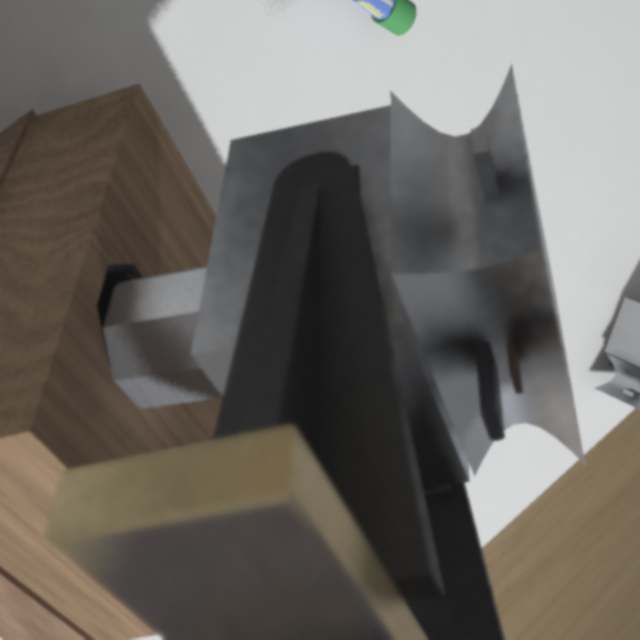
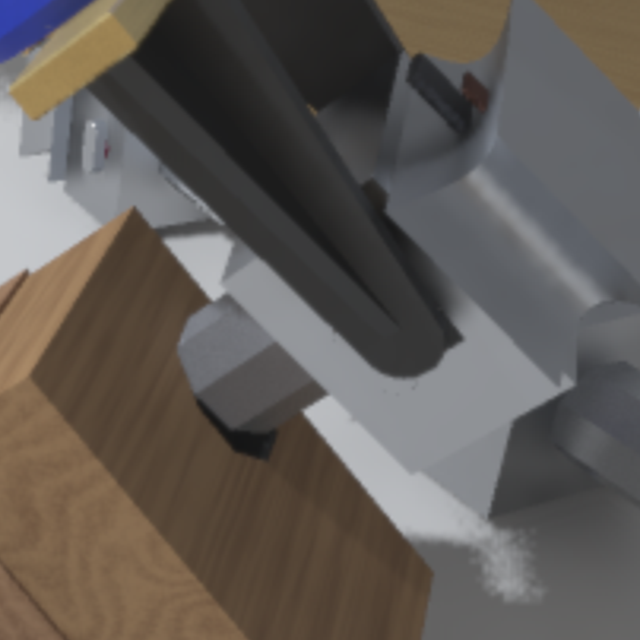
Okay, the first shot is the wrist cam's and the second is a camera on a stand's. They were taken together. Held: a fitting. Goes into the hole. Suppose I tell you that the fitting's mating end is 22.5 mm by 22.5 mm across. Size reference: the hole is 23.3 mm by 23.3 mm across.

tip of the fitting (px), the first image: x=137, y=342
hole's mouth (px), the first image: x=135, y=328
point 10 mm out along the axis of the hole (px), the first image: x=184, y=316
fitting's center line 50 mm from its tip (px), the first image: x=403, y=299
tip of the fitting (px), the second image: x=222, y=378
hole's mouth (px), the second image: x=230, y=395
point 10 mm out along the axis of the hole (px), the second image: x=276, y=370
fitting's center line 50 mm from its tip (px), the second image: x=456, y=226
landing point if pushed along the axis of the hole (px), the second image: x=218, y=380
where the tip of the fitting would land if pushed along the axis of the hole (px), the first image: x=132, y=343

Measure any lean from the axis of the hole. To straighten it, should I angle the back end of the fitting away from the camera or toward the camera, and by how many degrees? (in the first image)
Away from the camera, 2 degrees

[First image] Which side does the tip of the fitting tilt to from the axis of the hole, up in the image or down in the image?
up

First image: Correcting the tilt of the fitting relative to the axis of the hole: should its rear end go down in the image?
no

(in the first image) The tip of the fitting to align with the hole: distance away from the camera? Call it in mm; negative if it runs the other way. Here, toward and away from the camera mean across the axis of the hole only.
2.5

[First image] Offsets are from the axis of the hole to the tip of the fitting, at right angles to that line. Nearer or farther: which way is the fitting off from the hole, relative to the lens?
Nearer

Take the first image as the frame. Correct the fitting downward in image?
No

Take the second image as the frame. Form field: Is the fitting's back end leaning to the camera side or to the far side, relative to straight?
The back end leans 3° to the camera side.
